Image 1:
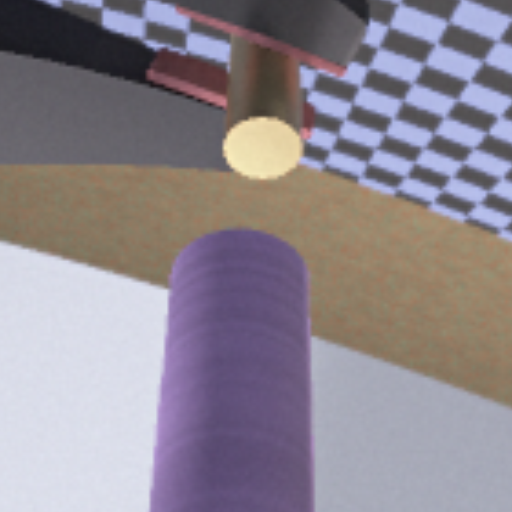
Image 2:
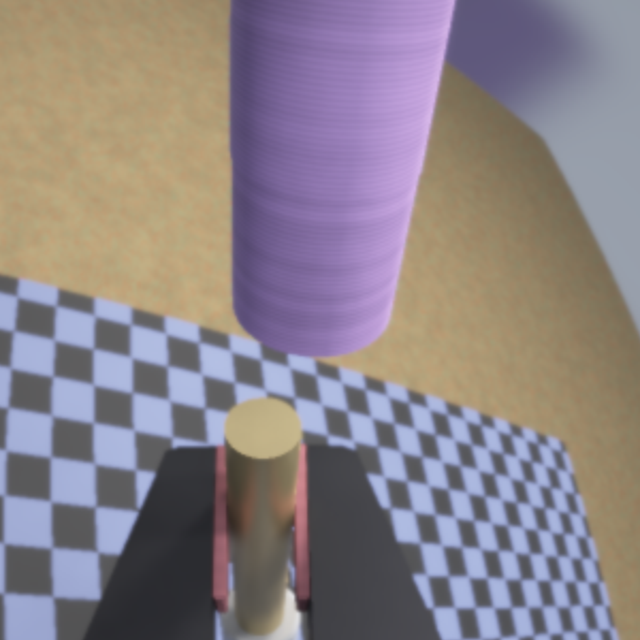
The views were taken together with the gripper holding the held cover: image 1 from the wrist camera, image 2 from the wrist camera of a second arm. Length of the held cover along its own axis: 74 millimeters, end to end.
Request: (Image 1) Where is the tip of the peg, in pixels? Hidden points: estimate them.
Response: [263, 148]
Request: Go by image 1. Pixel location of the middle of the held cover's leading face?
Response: [239, 278]
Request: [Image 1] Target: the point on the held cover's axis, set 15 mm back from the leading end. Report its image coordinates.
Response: [236, 387]
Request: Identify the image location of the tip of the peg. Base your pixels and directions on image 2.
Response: [262, 426]
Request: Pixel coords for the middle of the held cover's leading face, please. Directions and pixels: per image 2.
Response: [311, 304]
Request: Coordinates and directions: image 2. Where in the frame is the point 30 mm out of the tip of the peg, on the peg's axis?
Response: [271, 177]
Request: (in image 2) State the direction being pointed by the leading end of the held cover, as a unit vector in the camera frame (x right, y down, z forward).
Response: [-0.07, 0.55, 0.83]
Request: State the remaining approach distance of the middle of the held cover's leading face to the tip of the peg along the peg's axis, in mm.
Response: 17.8 mm
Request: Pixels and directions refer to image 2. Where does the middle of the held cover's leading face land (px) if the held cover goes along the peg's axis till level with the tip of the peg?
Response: [299, 432]
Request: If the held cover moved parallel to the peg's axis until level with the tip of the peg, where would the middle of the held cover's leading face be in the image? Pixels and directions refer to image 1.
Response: [243, 172]
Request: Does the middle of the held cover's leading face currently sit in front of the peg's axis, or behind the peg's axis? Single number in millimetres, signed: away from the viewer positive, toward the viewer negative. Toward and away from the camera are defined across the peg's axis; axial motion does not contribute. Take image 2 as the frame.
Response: -0.5
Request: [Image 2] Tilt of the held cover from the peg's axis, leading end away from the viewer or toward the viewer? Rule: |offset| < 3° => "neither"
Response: neither
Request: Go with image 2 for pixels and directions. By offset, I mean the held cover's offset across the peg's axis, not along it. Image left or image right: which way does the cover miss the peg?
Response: Image right
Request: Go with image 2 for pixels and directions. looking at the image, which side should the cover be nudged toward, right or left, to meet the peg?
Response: left
